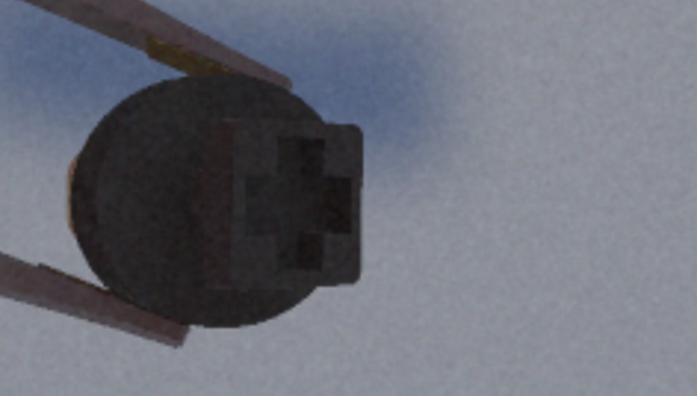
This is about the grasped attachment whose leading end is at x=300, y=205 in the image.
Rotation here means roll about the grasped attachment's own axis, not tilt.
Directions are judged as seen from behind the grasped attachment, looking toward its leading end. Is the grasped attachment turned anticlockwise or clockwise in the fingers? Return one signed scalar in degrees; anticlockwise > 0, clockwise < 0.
-27

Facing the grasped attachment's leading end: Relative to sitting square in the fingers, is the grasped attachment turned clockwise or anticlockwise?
anticlockwise

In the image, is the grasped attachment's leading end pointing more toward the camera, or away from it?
toward

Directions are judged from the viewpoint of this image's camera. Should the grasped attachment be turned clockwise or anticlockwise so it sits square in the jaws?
clockwise

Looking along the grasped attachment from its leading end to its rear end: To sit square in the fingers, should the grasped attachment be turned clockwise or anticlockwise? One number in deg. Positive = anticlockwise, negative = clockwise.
-27
